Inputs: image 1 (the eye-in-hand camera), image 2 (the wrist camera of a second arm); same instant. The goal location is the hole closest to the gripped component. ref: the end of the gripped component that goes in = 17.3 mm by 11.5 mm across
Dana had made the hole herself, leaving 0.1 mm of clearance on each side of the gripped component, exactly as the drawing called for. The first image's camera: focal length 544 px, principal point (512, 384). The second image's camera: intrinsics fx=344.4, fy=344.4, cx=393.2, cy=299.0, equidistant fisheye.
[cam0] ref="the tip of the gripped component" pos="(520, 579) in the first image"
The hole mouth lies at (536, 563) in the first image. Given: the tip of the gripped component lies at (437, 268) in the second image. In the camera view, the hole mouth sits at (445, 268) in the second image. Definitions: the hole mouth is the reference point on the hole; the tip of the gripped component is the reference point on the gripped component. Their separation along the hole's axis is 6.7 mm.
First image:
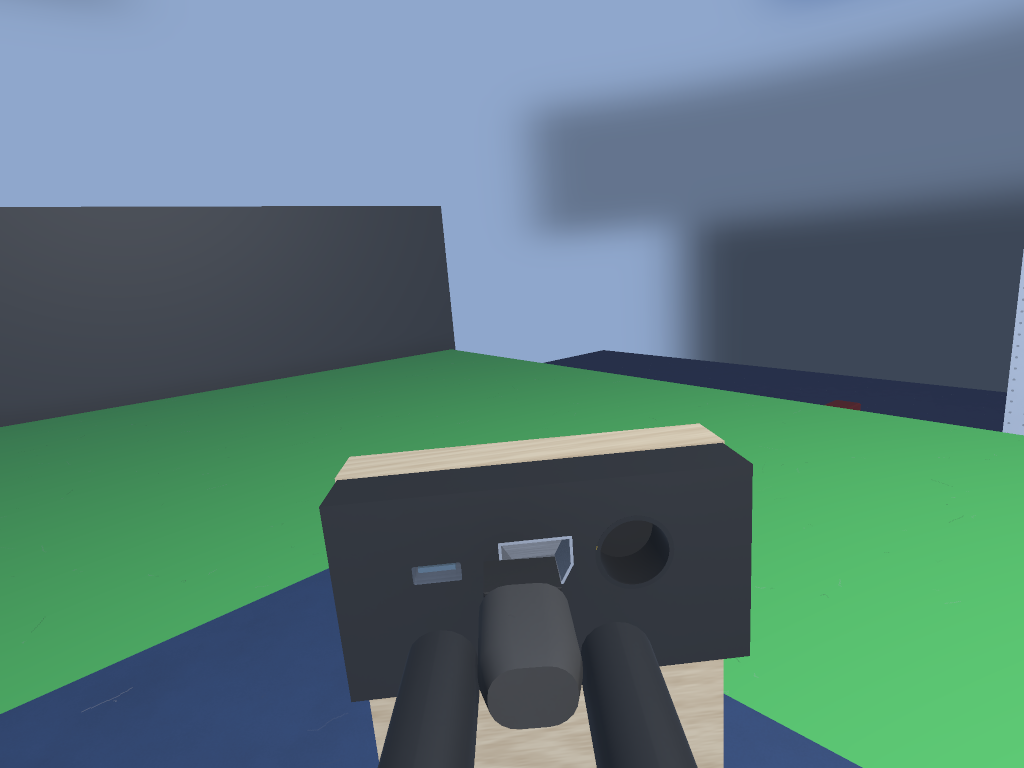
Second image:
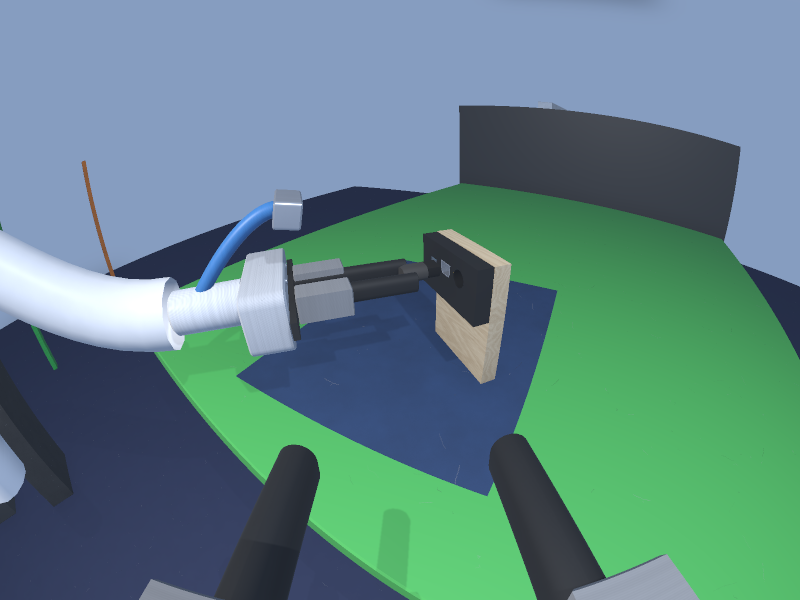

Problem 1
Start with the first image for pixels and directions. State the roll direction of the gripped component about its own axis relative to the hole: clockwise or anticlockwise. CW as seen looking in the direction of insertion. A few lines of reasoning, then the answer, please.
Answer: Across its tip, its midline runs from (485, 582) to (555, 577)
Matched to the hole, that would run from (485, 583) to (555, 576)
So it's rolled about 2° clockwise
Answer: Clockwise
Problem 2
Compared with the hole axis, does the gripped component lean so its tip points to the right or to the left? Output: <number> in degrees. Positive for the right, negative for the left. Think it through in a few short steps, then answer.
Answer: Tip at (520, 579)
30 mm back along its center line: (529, 666)
If it were straight, that would be at (532, 667)
The difference has a component of 2.6 px to the left
At about 5.24 px/mm, that's 2.6 / 5.24 = 0.5 mm
Its rear end leans asin(0.5 / 30) = 1° that way, so its tip points to the right
Answer: 1
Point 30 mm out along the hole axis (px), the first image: (552, 640)
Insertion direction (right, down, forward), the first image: [-0.06, -0.21, 0.98]
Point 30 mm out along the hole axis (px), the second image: (417, 274)
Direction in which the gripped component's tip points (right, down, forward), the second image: [0.94, -0.18, 0.28]
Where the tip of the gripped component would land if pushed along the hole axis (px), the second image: (443, 267)
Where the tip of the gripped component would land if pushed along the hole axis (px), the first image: (518, 565)
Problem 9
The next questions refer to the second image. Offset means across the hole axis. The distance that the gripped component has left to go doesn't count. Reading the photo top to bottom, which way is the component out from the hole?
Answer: Toward the top
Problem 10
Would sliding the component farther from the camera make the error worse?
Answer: Yes
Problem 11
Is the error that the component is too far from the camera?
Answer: Yes
